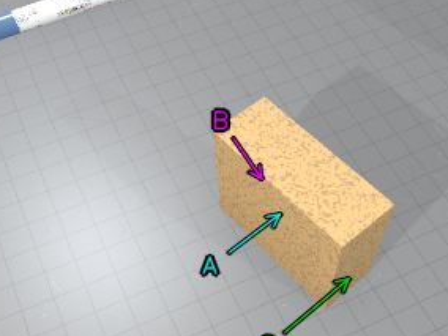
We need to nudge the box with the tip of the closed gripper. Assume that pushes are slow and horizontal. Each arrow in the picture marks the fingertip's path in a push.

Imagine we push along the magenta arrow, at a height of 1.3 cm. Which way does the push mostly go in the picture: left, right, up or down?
down

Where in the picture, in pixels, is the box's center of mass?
(296, 206)

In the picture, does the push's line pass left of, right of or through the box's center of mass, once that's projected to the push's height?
Through it

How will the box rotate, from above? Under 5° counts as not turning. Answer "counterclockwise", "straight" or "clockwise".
straight
